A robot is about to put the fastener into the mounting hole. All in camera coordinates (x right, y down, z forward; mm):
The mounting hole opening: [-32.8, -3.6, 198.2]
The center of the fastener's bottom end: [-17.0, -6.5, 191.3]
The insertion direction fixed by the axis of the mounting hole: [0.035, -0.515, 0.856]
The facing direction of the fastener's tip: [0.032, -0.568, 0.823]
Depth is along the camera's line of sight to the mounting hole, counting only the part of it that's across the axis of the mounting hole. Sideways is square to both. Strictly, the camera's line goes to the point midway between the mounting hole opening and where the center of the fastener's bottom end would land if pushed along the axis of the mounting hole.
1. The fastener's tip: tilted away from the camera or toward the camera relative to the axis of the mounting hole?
toward
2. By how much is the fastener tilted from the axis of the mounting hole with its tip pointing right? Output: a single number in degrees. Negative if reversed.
-1
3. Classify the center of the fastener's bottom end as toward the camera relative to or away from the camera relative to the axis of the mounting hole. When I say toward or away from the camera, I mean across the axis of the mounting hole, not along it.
toward
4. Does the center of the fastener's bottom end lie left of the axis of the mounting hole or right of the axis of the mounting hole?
right
